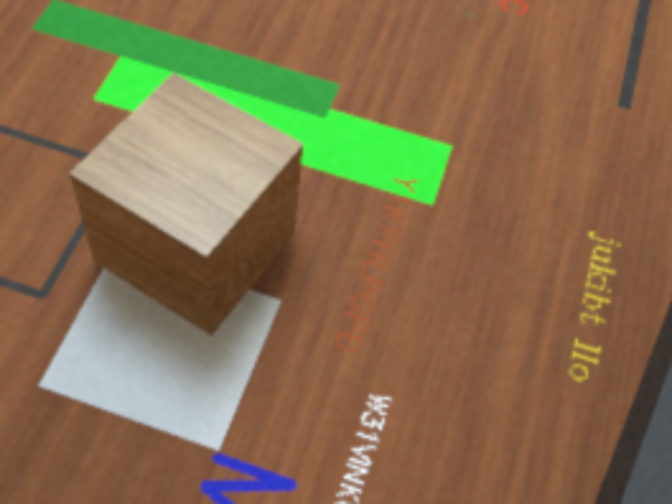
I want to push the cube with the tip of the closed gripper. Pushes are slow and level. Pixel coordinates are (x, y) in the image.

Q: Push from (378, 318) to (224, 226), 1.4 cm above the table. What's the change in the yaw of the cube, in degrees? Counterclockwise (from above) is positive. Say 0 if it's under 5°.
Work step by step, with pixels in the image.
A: In the image, it goes mostly left.
The center of mass is at (192, 206). Projected to the push's height, it's at (193, 211).
The push's line passes through the center of mass.
Pushing left, through the center of mass, slides it with almost no turn.
Answer: 0
